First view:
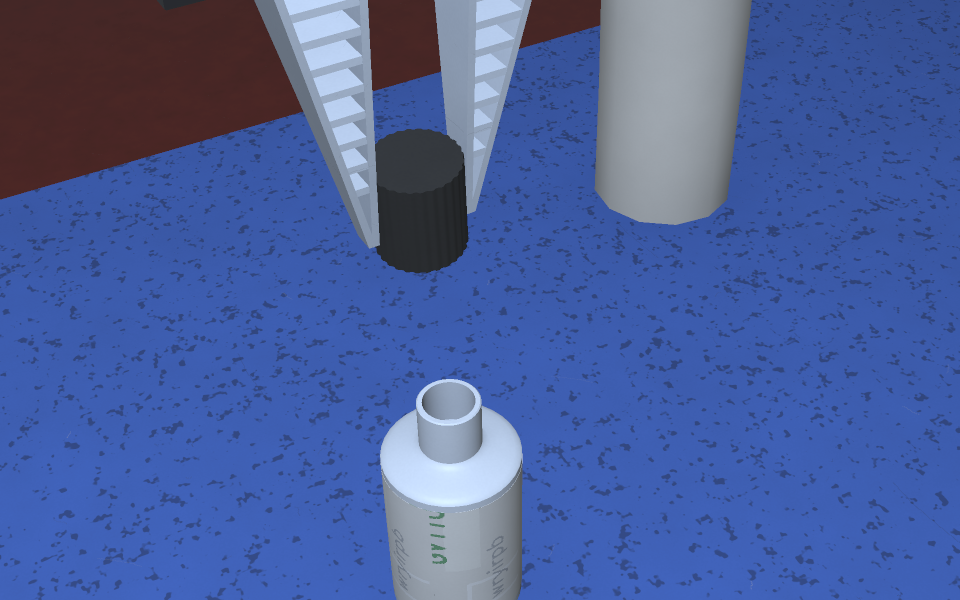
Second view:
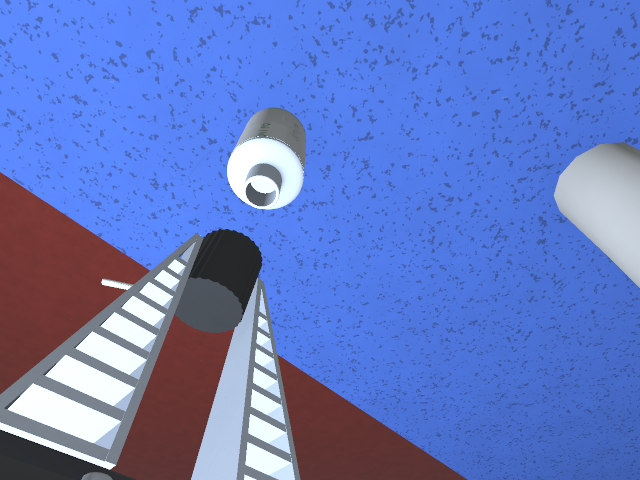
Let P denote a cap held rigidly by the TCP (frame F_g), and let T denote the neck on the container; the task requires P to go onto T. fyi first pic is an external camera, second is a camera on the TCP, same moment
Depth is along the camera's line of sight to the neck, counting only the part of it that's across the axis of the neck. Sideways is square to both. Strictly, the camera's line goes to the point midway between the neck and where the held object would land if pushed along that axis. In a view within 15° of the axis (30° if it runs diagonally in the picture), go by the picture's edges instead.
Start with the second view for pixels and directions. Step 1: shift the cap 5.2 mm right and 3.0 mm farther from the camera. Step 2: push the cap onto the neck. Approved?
No. Tilt the cap's rear end 6° right and 3° closer to the camera, pivoting on its leading end. Then make that move, and push it straight on.
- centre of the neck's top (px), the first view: [448, 401]
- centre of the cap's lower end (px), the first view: [421, 239]
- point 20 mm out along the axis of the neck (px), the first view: [446, 356]
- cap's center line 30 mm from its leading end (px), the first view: [414, 161]
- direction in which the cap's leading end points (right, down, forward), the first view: [0.03, 0.68, 0.73]
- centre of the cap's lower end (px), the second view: [230, 256]
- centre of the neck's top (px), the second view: [260, 193]
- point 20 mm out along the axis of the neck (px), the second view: [256, 209]
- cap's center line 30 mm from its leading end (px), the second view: [205, 306]
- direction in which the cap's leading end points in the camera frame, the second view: [0.10, -0.58, 0.81]
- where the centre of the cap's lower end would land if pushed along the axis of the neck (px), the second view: [253, 185]
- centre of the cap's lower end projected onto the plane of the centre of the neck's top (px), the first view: [431, 406]
